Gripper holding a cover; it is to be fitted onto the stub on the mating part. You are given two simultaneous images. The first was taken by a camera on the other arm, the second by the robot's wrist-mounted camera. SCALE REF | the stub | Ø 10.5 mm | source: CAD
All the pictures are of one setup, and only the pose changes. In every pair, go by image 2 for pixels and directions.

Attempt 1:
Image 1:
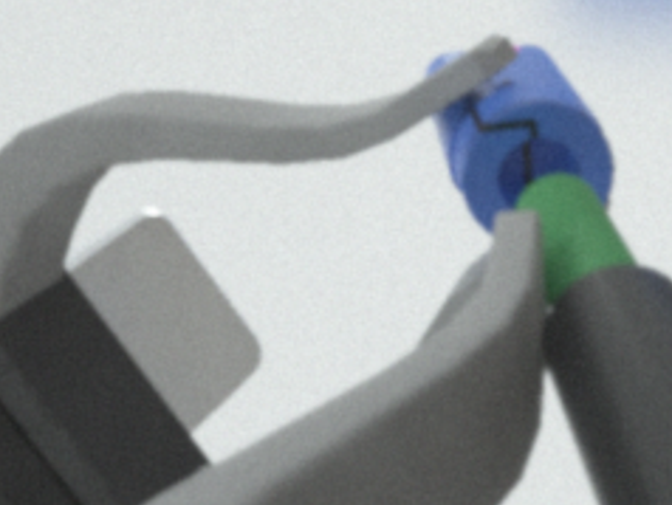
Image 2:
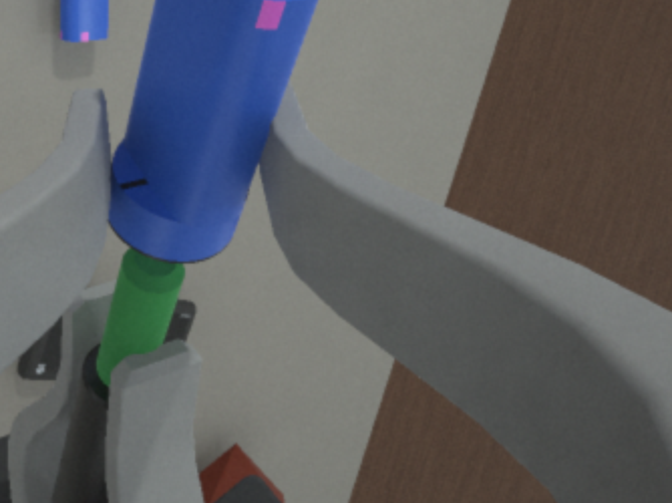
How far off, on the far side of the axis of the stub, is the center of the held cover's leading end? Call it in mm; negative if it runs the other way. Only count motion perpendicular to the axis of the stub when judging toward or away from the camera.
0
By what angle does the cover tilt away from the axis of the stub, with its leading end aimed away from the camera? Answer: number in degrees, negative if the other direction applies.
0
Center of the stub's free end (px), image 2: [155, 259]
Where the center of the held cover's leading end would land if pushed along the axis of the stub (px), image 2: [155, 259]
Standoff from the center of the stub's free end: 11 mm

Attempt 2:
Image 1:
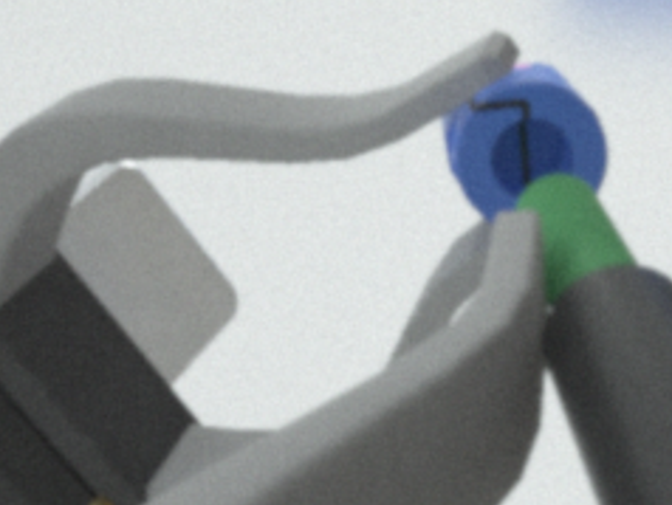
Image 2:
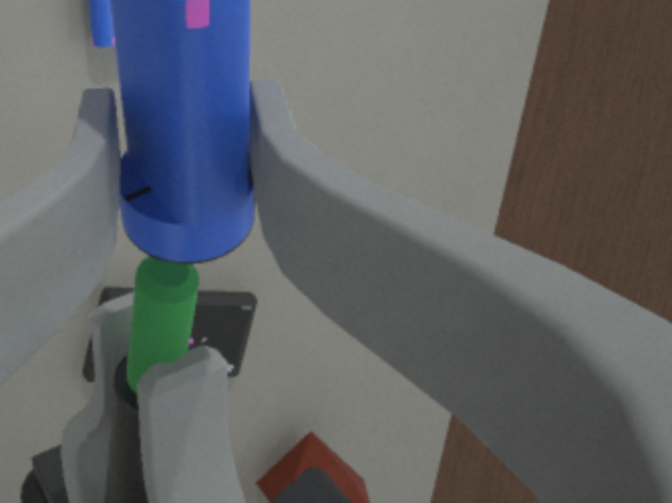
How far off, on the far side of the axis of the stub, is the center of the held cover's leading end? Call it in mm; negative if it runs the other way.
+1
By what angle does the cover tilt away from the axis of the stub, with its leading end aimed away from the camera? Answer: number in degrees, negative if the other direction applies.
+2
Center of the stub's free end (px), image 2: [168, 270]
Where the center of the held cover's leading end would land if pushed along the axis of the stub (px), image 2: [179, 268]
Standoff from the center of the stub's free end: 13 mm
